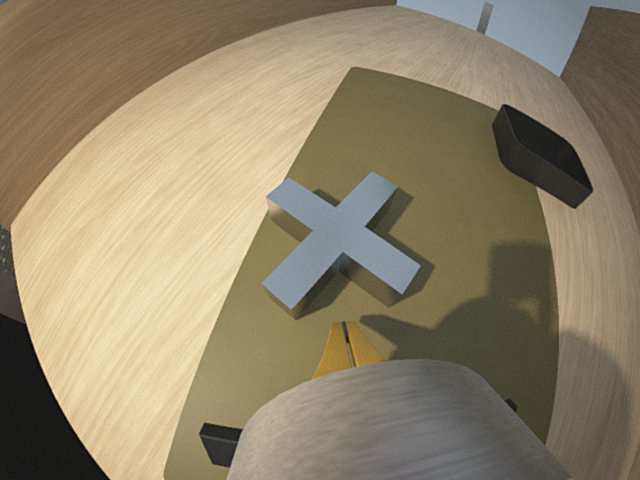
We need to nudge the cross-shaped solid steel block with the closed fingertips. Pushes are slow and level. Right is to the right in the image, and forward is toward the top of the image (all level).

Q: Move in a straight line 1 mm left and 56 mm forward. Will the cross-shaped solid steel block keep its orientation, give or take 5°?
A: Yes.

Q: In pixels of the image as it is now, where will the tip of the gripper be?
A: [338, 242]

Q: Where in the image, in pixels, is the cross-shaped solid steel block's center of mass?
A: [337, 240]

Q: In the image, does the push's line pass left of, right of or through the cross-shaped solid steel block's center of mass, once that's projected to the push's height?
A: Through it

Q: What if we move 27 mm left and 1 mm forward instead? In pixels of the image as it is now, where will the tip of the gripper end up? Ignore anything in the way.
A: [297, 322]

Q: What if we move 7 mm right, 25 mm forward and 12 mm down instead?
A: [350, 291]

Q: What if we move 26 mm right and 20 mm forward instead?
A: [383, 293]
